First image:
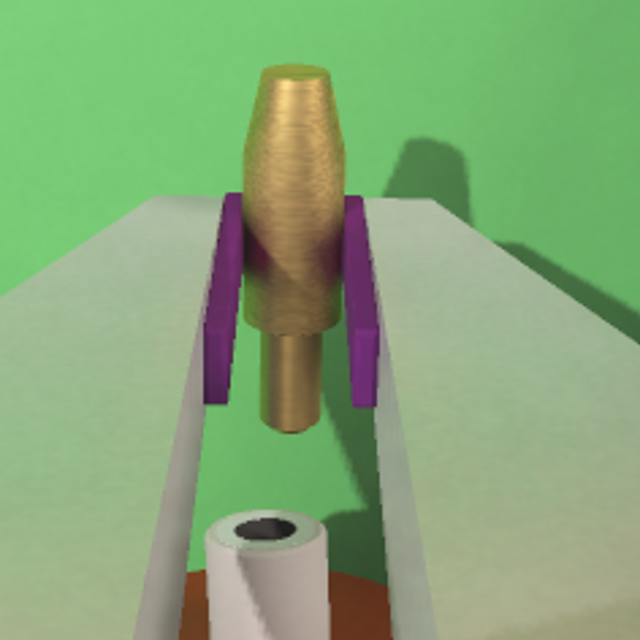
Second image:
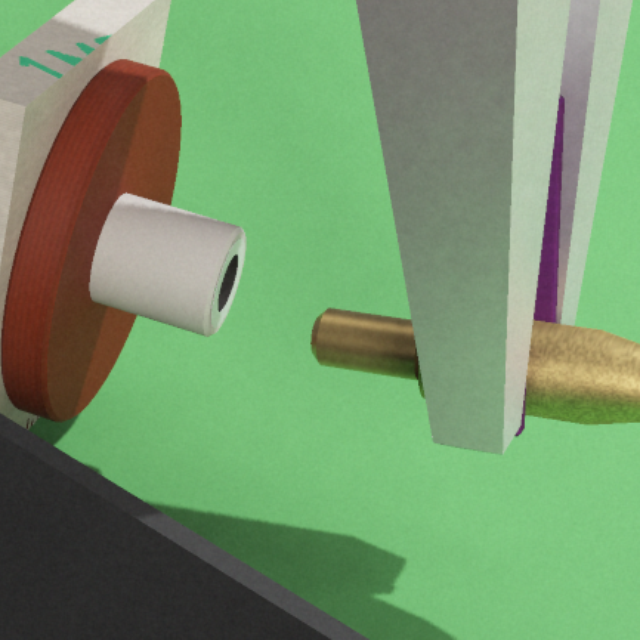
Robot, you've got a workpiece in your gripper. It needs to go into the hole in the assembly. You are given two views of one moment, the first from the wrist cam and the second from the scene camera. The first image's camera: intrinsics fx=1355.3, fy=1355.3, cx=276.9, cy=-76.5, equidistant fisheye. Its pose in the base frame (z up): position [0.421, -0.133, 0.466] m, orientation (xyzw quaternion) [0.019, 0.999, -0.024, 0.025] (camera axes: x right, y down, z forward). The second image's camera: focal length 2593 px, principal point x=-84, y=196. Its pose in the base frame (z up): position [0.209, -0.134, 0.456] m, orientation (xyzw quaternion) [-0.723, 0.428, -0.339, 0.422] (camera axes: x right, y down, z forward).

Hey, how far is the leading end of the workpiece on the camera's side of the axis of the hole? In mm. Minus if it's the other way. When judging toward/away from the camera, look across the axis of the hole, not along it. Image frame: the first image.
-1

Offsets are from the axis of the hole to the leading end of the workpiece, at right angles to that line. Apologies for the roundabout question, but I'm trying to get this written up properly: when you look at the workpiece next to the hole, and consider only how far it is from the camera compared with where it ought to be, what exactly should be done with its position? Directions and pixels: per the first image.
Move it closer to the camera

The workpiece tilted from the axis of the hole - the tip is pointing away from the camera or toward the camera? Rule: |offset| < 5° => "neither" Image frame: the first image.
Away

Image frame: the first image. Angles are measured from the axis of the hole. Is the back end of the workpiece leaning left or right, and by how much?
Right, 3°
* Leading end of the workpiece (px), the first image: x=289, y=423
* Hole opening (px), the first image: x=265, y=529
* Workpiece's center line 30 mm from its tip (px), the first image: x=295, y=106
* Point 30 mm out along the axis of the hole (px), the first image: x=252, y=210
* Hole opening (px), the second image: x=227, y=282
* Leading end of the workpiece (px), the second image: x=317, y=335
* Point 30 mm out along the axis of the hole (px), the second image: x=535, y=376
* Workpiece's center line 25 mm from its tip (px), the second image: x=584, y=375
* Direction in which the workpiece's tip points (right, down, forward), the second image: [-0.89, -0.12, 0.44]
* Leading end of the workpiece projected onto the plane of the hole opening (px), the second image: x=217, y=304
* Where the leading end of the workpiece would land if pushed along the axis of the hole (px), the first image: x=293, y=524

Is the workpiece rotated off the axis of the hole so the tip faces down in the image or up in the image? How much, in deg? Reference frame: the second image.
Down, 8°
